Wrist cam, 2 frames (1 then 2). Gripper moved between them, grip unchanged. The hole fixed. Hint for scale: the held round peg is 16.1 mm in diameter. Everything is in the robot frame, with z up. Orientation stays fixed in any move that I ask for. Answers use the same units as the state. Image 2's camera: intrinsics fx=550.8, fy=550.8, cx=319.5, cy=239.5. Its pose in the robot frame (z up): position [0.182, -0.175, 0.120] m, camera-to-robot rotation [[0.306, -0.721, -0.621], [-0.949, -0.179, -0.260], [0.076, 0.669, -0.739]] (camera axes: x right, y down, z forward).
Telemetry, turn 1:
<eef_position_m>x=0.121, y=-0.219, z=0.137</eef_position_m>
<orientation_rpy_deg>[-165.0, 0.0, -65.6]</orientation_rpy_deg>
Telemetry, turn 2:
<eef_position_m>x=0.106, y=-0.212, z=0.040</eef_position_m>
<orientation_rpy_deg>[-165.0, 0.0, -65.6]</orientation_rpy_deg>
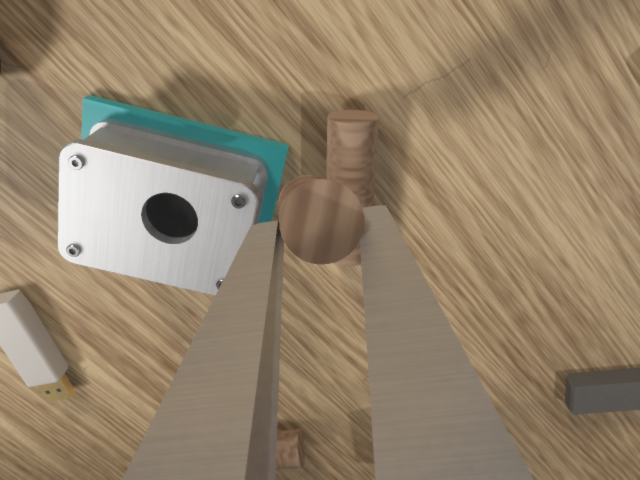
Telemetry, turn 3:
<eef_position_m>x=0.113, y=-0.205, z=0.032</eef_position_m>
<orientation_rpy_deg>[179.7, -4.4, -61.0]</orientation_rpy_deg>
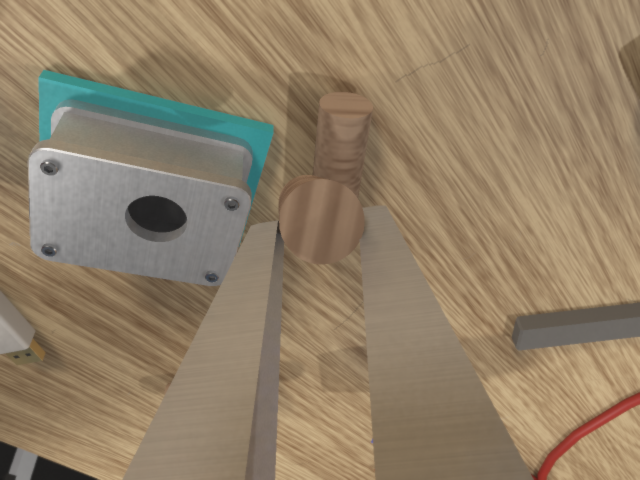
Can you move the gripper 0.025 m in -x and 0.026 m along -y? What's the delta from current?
x=-0.025, y=-0.026, z=0.000
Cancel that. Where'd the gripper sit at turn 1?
x=0.121, y=-0.219, z=0.137
